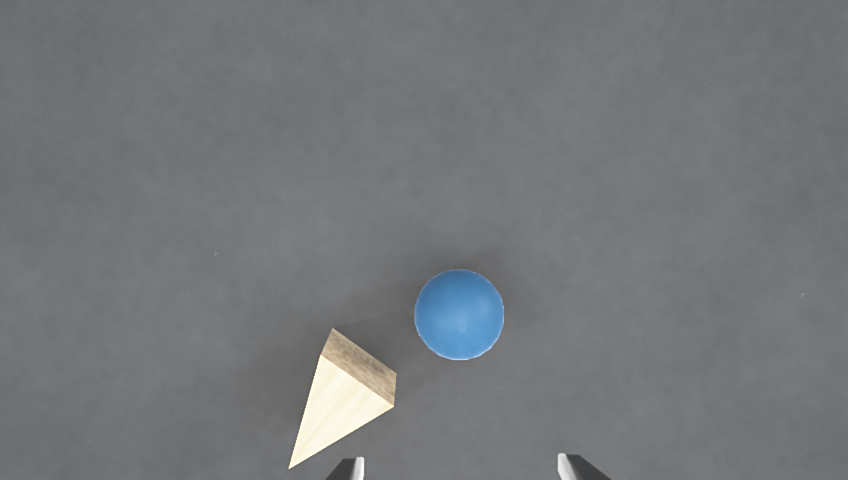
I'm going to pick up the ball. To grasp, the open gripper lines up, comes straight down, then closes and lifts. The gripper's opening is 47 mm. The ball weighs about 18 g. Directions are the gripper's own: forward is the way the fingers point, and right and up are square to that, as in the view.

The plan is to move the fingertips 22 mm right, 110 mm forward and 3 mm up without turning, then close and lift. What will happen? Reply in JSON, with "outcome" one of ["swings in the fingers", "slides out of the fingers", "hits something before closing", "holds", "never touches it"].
{"outcome": "hits something before closing"}

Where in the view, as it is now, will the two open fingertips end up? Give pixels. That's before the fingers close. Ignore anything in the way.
(437, 316) and (548, 314)

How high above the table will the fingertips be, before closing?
22 mm
